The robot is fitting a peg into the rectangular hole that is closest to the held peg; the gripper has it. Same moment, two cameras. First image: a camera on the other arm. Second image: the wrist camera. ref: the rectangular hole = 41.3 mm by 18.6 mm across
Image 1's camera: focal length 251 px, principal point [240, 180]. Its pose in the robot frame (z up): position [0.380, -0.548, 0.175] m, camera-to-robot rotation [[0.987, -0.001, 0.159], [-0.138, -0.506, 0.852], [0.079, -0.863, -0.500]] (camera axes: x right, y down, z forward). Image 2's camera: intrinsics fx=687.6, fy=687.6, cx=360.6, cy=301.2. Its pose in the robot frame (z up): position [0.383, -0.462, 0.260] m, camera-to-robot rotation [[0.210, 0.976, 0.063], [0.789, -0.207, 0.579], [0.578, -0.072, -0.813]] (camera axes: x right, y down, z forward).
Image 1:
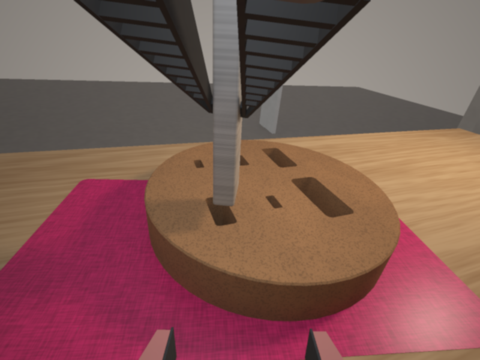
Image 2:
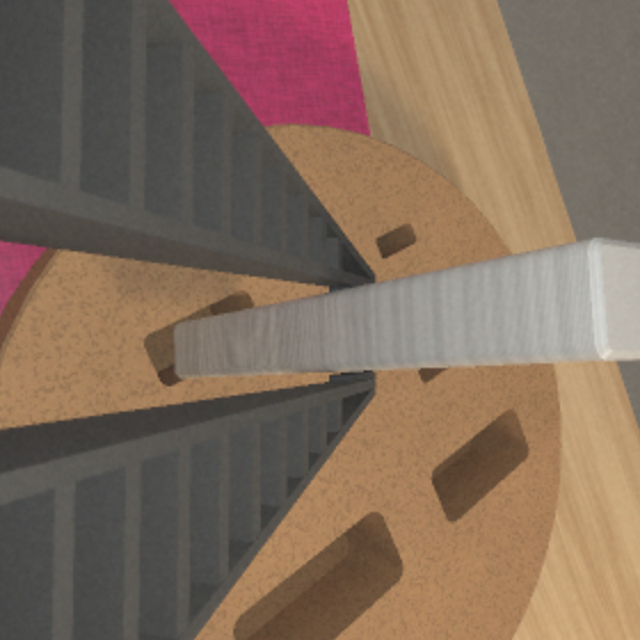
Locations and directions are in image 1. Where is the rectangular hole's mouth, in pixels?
[220, 209]

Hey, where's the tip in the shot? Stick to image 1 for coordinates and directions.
[226, 193]

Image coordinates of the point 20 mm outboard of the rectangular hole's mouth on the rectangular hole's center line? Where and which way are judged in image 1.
[221, 190]

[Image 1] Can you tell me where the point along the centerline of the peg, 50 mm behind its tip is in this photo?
[228, 137]

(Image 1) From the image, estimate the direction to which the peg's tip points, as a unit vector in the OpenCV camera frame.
[-0.05, 0.88, 0.47]

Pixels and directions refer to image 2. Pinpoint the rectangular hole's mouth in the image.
[207, 336]

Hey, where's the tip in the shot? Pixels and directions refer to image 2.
[232, 349]

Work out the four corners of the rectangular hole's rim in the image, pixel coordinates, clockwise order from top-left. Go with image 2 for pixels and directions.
[140, 338], [246, 287], [267, 335], [164, 390]

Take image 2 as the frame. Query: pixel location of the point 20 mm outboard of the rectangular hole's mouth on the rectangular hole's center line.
[232, 334]

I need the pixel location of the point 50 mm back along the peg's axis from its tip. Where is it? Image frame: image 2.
[319, 340]

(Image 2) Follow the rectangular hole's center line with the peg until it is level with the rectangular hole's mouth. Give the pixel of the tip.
[211, 350]

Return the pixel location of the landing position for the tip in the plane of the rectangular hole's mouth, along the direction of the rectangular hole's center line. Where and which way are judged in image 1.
[225, 209]

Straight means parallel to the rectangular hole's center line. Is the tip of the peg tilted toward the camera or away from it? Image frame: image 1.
toward

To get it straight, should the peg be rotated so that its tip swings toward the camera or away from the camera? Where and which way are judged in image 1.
Away from the camera

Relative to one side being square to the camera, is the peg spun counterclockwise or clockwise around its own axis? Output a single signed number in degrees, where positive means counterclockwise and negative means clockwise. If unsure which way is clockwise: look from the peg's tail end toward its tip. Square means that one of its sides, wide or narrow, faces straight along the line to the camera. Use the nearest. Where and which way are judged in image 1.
-7

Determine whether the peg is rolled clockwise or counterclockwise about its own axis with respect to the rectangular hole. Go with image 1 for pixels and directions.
clockwise

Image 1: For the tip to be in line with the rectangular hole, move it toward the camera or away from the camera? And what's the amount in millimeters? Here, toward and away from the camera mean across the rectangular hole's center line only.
toward, 1 mm

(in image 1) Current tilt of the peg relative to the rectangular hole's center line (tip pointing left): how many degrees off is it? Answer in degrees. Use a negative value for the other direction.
-2

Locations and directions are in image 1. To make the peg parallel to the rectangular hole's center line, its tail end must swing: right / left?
right

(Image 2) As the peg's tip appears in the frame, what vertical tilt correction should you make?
Tip tilted up
